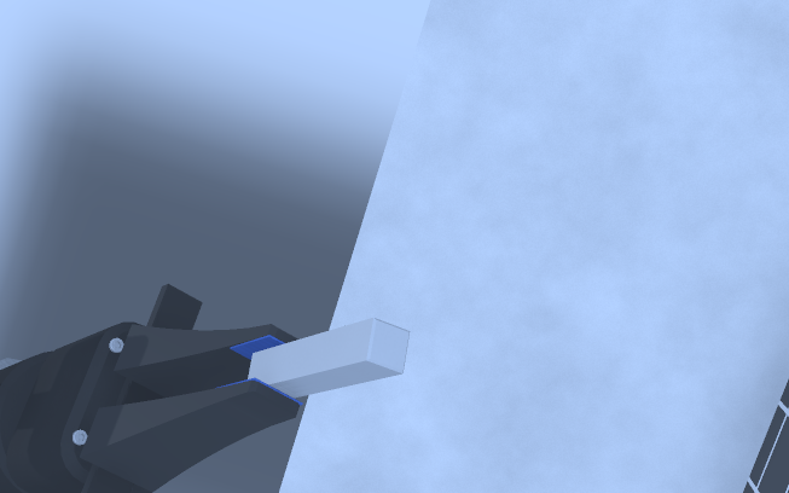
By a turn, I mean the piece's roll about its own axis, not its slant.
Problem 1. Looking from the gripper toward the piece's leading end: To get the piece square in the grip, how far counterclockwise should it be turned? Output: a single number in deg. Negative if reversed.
9

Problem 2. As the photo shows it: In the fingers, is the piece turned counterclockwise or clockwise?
counterclockwise
